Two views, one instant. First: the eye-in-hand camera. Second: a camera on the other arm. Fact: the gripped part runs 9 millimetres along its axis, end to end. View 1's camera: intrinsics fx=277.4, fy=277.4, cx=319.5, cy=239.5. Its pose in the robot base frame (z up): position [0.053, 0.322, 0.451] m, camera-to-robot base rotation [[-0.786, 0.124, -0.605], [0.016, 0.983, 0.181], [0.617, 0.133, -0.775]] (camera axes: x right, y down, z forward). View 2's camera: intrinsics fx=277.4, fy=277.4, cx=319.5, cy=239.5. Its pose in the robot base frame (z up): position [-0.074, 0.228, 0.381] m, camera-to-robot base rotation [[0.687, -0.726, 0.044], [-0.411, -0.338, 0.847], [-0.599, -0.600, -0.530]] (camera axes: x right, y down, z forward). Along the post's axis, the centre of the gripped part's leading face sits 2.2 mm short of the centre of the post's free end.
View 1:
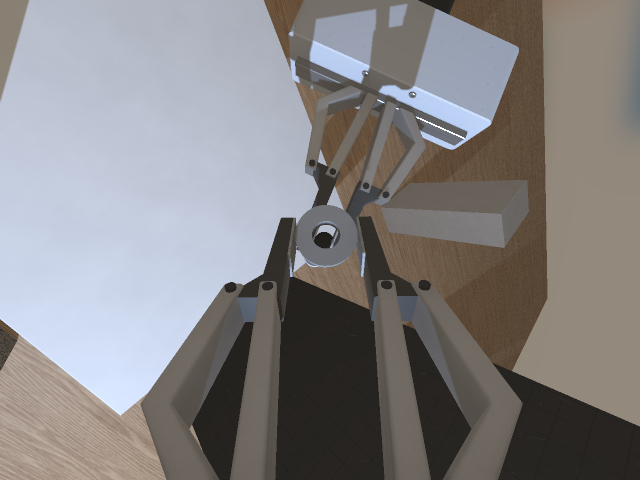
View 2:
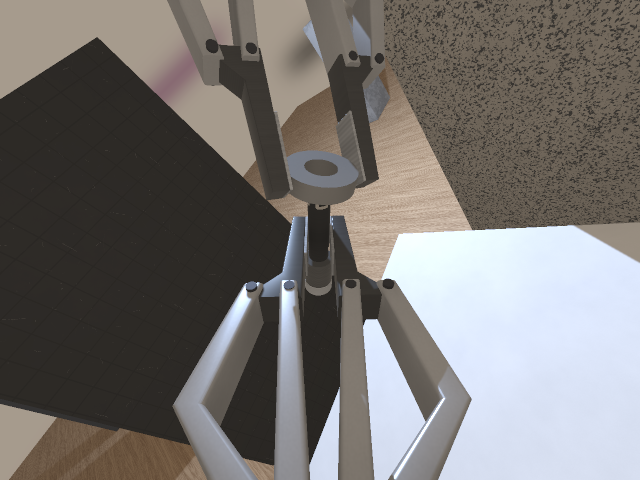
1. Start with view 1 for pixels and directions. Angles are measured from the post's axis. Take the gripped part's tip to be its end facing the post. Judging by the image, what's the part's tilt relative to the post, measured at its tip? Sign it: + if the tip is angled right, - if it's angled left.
7°

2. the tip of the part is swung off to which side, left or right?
right

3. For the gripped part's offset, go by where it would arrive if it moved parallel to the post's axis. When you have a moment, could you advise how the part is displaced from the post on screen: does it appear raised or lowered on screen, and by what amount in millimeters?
Raised, 1.4 mm

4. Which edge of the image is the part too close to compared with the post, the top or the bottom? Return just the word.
top
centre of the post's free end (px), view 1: [324, 240]
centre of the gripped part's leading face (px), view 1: [326, 237]
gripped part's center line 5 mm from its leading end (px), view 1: [326, 236]
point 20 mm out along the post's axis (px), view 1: [328, 234]
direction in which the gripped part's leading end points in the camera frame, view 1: [0.02, 0.19, 0.98]
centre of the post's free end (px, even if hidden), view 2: [319, 186]
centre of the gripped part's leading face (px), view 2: [318, 184]
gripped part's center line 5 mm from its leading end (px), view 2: [320, 175]
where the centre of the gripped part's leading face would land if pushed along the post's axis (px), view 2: [318, 188]
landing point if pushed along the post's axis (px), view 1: [325, 238]
